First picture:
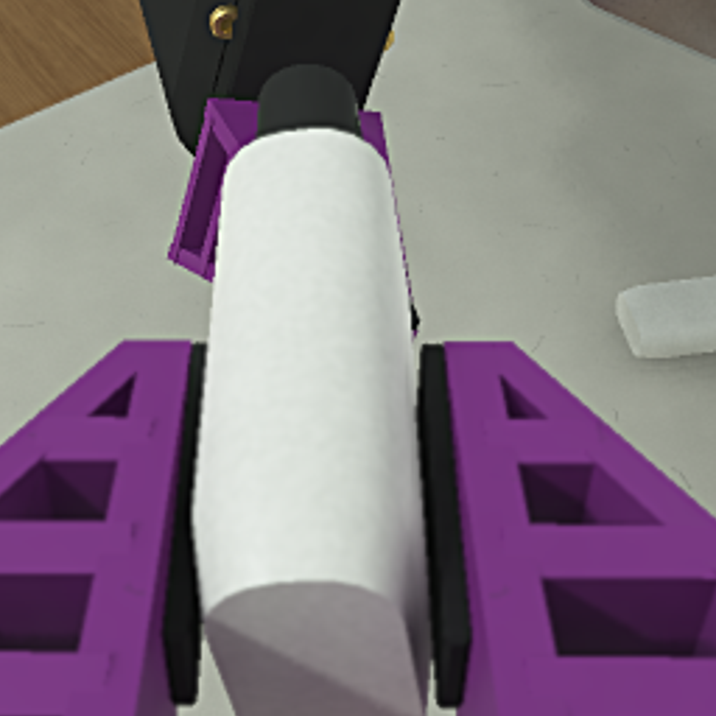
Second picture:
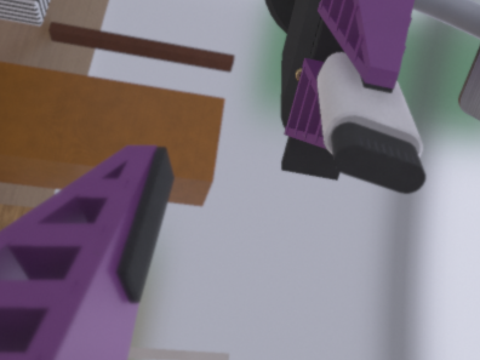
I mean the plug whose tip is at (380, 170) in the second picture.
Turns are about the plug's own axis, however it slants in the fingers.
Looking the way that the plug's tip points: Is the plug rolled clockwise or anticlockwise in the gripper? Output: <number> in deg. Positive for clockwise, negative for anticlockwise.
-9
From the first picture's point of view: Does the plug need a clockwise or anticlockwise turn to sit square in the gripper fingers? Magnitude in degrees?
Clockwise, 9°
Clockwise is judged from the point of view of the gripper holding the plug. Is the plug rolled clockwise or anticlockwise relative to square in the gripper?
Anticlockwise
